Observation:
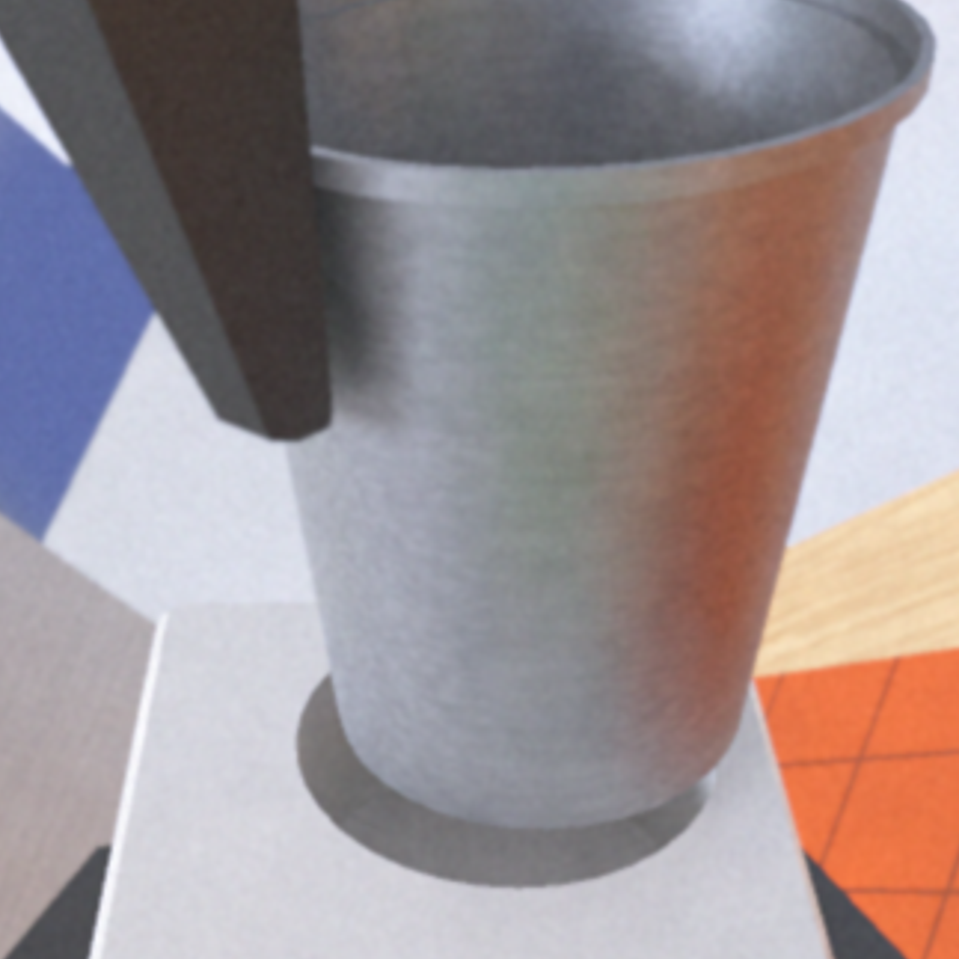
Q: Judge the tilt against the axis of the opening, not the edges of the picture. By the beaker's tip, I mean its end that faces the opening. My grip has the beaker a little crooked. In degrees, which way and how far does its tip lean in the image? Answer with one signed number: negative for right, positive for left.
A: -3°
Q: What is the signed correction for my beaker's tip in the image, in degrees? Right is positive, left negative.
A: -3°
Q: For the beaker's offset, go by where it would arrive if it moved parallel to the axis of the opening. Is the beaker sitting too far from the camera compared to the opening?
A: Yes
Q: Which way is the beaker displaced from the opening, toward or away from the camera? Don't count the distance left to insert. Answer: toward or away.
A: away
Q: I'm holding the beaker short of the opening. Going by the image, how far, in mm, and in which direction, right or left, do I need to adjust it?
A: 3.2 mm, left
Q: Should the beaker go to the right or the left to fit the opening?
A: It should go to the left.
